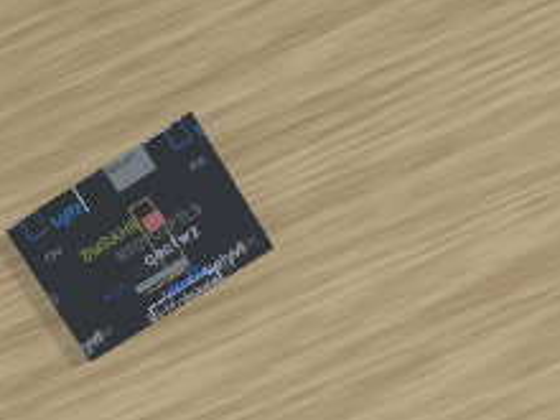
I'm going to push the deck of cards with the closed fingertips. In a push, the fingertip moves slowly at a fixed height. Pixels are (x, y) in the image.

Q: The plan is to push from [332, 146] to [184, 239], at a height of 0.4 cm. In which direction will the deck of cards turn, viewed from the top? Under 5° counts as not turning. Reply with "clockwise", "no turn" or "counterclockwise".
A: clockwise

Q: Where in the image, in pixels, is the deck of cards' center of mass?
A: [142, 240]

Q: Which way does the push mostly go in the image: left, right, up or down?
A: left
